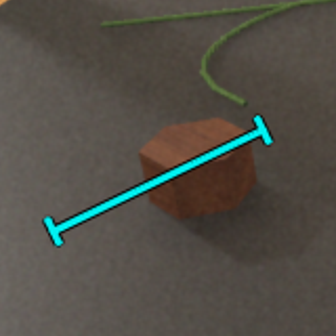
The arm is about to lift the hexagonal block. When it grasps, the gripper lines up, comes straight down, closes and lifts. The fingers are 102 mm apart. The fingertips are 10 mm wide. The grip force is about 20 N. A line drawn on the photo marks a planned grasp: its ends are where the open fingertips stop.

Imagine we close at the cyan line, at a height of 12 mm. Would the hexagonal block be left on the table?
No
